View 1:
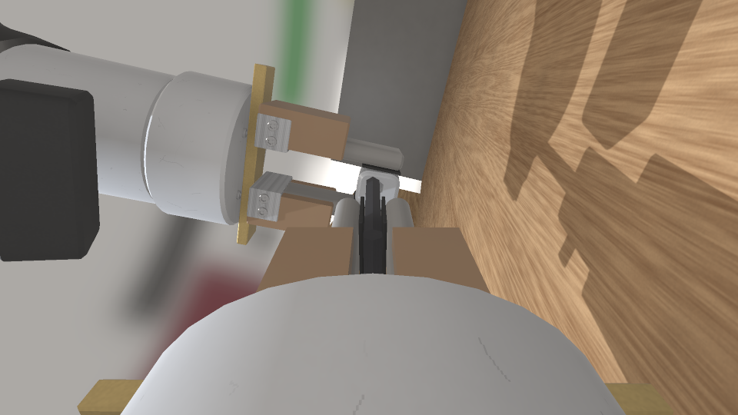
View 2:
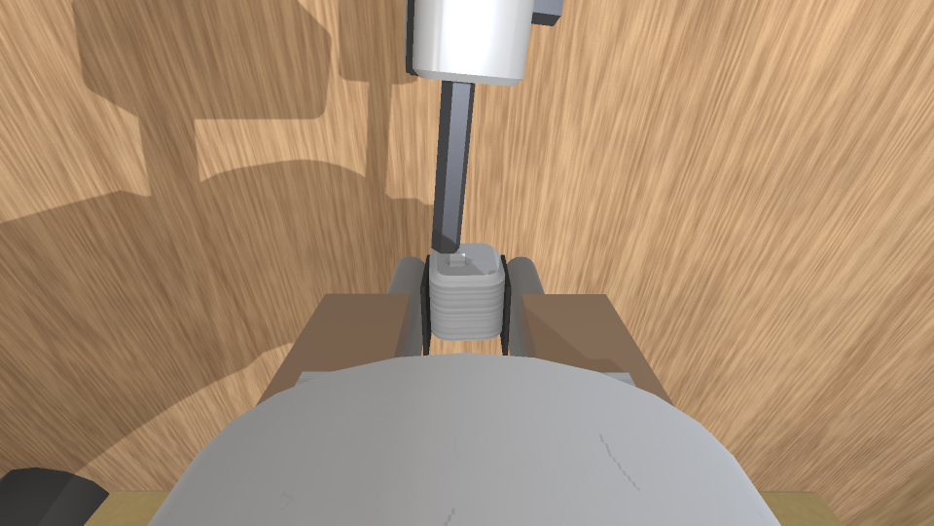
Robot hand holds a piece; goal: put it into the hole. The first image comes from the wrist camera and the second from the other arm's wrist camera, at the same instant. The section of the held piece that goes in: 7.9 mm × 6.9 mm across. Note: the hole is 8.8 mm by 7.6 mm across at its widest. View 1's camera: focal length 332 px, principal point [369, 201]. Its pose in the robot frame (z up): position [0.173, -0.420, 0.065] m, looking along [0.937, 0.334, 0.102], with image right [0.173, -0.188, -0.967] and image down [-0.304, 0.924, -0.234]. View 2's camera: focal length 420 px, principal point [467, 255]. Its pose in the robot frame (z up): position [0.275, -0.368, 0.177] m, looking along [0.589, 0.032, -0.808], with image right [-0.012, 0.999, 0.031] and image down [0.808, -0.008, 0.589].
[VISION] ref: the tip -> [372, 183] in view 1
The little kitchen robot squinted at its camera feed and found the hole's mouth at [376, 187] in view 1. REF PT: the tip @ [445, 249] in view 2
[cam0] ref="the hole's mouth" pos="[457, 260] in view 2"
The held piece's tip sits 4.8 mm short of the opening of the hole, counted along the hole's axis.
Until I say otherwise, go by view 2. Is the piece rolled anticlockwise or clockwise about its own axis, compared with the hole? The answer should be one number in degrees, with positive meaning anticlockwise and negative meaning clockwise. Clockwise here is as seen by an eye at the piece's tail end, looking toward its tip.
9

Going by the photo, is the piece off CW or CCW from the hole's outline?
It's off 9° CCW.

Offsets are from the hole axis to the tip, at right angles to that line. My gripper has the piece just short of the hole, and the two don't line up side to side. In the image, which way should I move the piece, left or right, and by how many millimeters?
Right, 3 mm

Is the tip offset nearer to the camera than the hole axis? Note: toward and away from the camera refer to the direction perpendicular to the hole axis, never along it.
yes

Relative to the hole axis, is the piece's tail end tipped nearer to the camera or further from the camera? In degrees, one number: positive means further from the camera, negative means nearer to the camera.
3

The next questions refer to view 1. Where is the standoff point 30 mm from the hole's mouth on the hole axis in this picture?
[374, 206]

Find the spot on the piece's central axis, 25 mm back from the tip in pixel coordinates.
[372, 203]

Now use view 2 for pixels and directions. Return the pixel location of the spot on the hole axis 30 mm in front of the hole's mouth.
[457, 155]

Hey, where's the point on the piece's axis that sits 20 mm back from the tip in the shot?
[451, 177]

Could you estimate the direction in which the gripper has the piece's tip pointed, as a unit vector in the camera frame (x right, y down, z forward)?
[-0.09, 0.90, 0.43]

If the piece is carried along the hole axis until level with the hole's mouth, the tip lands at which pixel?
[445, 264]

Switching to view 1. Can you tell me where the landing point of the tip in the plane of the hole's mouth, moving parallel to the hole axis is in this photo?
[373, 180]

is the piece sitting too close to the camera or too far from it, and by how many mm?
too close to the camera, 4 mm

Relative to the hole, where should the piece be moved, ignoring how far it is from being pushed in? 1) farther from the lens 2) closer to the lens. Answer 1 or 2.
1
